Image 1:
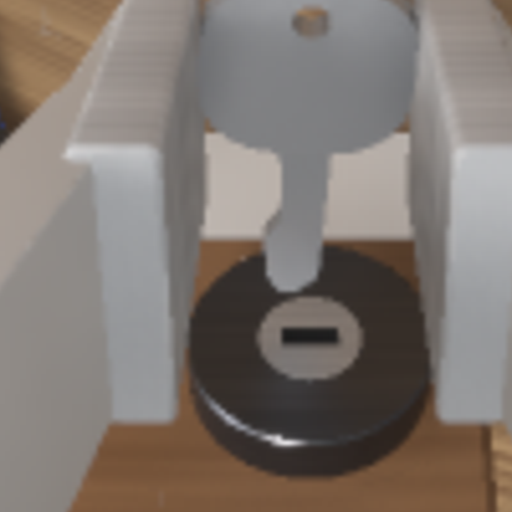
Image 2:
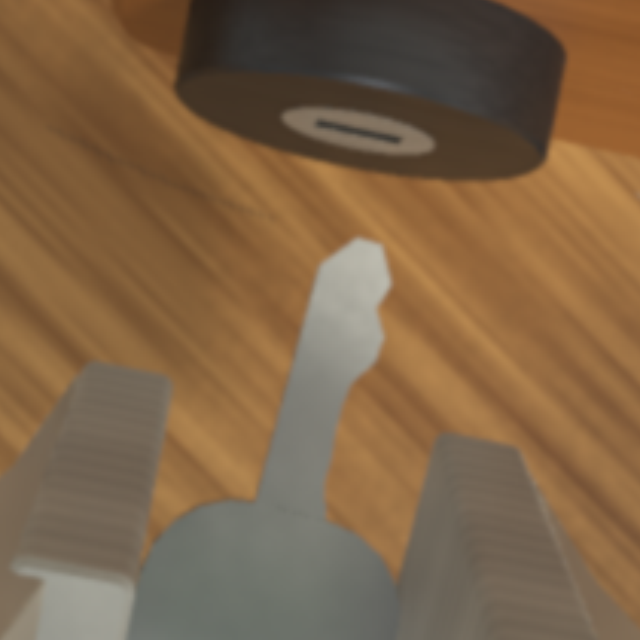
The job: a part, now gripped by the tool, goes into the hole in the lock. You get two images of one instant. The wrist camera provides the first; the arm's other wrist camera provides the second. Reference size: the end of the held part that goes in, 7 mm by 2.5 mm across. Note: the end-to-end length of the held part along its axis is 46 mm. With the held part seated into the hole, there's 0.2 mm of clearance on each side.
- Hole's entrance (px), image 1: (310, 337)
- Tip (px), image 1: (287, 284)
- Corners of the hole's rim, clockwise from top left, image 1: (281, 328), (339, 328), (339, 346), (281, 346)
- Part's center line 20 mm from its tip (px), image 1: (298, 166)
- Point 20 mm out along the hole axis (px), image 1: (310, 237)
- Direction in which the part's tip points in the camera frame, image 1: [-0.07, 0.78, 0.63]
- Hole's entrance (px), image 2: (358, 131)
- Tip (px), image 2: (367, 242)
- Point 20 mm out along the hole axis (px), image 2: (312, 366)
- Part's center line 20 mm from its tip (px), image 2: (305, 469)
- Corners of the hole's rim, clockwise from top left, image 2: (317, 118), (403, 137), (398, 144), (313, 125)
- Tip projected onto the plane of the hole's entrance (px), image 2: (387, 143)
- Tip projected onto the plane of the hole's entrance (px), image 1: (288, 324)
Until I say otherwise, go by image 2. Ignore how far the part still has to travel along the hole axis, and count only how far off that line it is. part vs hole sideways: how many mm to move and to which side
3 mm, left
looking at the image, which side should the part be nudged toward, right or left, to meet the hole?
left
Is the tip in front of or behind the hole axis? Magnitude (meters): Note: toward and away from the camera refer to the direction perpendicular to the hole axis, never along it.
0.002 m behind
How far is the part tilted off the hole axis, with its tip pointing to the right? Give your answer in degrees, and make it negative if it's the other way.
4
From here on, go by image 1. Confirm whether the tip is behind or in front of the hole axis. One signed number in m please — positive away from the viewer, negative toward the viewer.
0.002
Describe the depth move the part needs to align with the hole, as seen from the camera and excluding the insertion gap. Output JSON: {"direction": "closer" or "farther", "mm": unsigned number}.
{"direction": "closer", "mm": 2}
